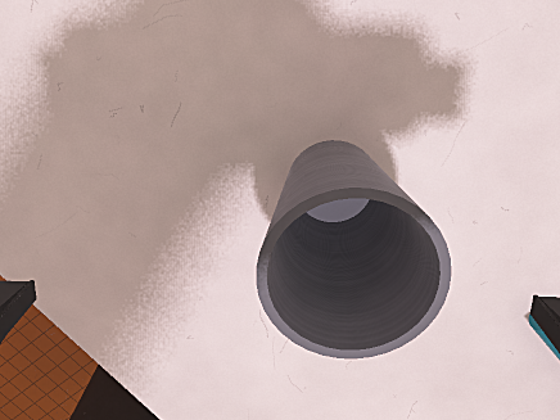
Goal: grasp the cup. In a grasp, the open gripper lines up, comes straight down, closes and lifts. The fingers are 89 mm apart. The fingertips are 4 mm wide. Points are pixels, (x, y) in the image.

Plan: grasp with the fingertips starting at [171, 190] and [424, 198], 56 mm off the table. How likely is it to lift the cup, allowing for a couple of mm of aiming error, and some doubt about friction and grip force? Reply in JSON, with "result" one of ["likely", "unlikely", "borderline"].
{"result": "borderline"}
